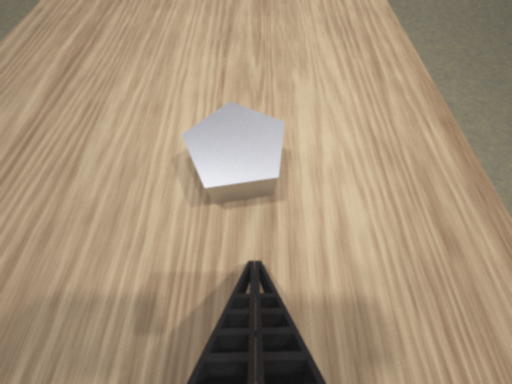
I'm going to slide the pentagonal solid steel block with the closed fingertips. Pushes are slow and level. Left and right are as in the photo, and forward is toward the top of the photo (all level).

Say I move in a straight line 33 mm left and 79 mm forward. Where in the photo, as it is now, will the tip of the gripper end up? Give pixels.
(214, 160)

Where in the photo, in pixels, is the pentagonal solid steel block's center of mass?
(238, 154)

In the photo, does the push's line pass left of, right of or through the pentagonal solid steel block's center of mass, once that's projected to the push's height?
Left of it

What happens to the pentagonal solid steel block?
It slides, and turns clockwise by about 35° (seen from above).
